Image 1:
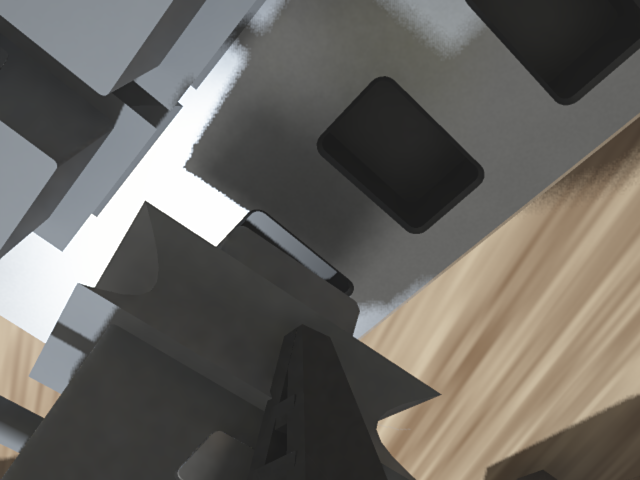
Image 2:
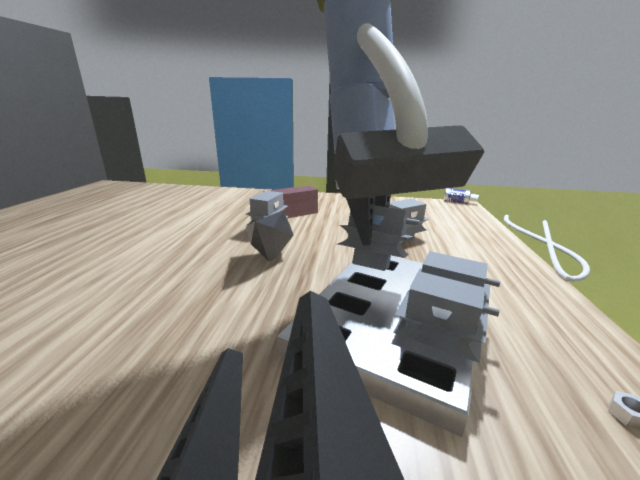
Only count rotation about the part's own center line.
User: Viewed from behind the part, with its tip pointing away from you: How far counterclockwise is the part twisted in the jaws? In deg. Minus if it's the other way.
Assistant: +5

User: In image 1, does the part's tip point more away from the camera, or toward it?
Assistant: Away

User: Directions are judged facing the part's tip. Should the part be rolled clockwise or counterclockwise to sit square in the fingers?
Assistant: Counterclockwise

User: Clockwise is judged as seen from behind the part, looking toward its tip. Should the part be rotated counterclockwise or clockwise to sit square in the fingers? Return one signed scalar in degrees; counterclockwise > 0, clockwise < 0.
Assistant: -5
